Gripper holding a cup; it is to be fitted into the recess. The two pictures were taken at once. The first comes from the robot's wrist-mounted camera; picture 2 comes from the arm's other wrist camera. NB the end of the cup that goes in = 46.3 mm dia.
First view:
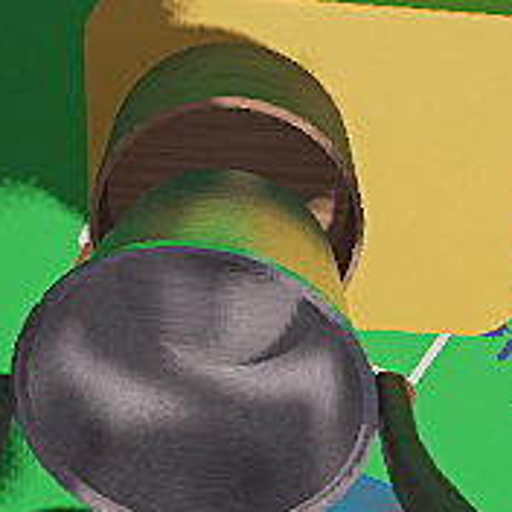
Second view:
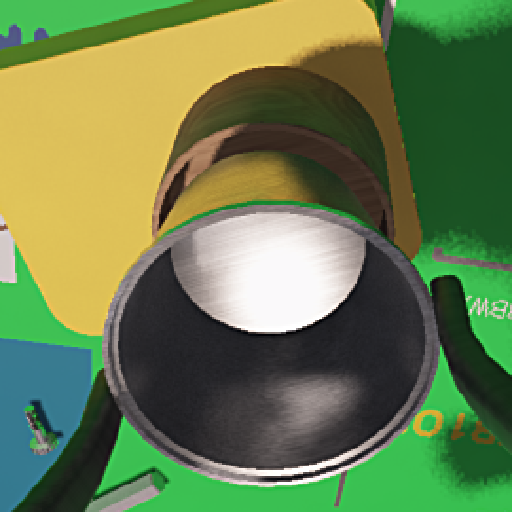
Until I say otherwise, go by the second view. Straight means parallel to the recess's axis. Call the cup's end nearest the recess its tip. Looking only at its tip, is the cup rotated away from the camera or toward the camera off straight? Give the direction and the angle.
Away from the camera, 3°
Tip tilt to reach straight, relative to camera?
3° toward the camera.
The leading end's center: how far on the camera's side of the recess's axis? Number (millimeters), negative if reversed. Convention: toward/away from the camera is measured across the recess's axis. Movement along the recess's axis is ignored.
3.7
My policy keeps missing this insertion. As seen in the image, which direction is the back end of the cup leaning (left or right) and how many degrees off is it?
Right, 4 degrees
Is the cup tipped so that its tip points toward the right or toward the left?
Its tip points toward the left.
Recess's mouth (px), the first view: (227, 234)
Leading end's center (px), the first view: (223, 274)
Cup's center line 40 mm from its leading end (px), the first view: (198, 390)
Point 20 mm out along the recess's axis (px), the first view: (225, 280)
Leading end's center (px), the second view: (268, 247)
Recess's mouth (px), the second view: (273, 239)
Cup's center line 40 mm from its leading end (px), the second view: (273, 341)
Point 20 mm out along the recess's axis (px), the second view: (269, 282)
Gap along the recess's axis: 10.8 mm
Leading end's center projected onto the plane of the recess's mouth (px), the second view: (271, 225)
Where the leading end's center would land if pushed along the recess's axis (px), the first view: (224, 250)
